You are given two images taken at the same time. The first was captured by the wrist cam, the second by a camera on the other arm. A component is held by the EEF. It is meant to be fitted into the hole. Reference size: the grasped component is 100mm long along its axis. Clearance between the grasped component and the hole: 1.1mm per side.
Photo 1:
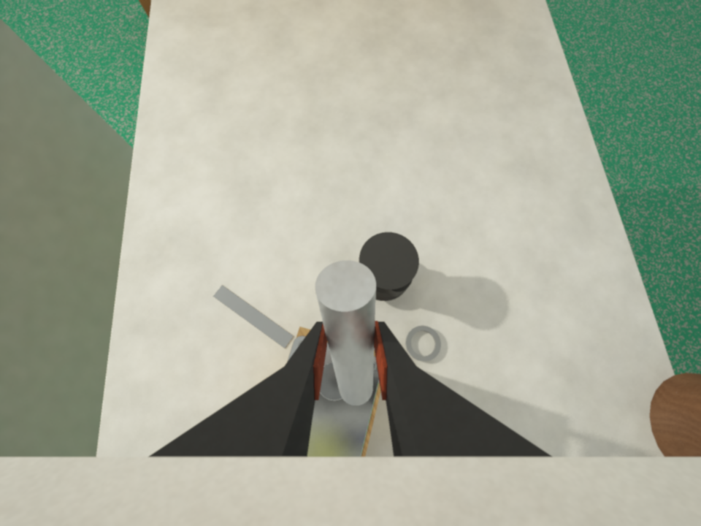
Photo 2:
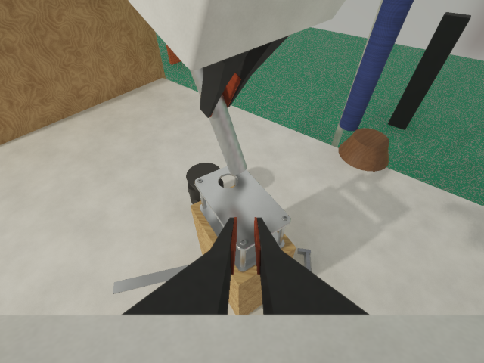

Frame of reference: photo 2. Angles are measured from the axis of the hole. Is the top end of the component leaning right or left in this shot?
Left.

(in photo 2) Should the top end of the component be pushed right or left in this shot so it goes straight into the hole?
Right.

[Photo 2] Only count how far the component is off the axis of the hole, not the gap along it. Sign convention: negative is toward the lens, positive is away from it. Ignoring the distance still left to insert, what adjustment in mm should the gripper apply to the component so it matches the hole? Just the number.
-6.6

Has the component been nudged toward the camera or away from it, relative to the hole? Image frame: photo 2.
Away from it

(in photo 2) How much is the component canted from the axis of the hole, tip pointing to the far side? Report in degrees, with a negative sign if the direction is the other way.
-13.0

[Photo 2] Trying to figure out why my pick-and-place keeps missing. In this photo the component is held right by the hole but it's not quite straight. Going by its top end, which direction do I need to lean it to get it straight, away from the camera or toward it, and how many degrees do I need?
Toward the camera, 13.0°

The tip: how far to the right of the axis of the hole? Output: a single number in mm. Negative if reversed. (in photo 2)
10.4
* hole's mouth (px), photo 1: [334, 381]
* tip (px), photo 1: [355, 387]
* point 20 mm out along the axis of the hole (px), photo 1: [332, 383]
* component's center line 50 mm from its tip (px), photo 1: [352, 351]
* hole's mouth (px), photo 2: [228, 180]
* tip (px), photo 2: [238, 169]
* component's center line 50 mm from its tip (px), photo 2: [221, 122]
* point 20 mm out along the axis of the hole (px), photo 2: [227, 166]
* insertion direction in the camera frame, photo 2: [-0.02, 0.70, 0.71]
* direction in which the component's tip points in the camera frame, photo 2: [0.28, 0.80, 0.53]
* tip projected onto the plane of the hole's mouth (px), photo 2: [238, 175]
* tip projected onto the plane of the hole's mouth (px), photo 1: [355, 386]

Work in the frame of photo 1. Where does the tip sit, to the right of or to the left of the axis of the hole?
right

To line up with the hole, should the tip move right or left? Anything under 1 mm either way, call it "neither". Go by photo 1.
left
